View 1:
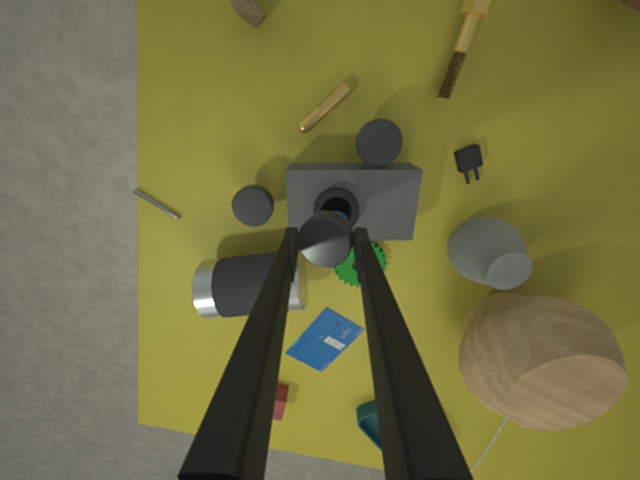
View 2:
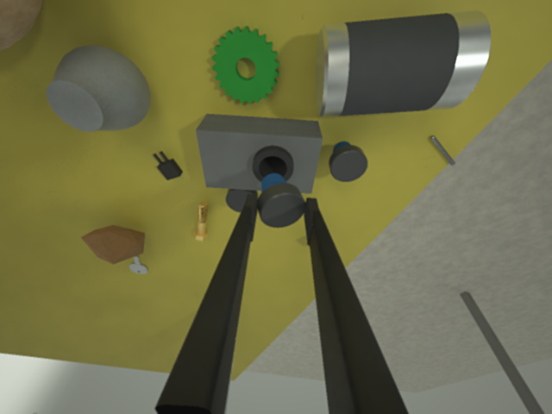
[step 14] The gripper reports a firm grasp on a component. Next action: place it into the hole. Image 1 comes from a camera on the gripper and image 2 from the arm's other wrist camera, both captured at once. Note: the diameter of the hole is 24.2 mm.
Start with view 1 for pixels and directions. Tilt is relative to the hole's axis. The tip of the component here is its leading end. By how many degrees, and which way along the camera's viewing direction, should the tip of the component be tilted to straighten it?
2° toward the camera
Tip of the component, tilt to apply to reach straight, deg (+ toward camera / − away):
2°
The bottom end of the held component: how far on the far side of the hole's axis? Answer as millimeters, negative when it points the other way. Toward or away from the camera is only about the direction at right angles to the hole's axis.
0.8
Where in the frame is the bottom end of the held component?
(336, 223)
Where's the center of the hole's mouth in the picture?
(336, 212)
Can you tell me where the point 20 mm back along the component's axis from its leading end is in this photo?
(329, 234)
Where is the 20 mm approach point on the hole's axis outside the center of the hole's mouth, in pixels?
(337, 221)
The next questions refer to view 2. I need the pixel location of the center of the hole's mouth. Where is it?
(272, 168)
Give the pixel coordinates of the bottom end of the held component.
(272, 183)
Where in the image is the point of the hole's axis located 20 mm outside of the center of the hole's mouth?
(271, 182)
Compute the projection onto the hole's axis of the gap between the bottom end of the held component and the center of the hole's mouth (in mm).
21.9
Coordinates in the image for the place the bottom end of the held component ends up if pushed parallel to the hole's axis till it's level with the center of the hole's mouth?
(273, 167)
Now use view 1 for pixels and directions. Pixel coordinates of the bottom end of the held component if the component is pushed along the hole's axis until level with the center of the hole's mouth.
(335, 213)
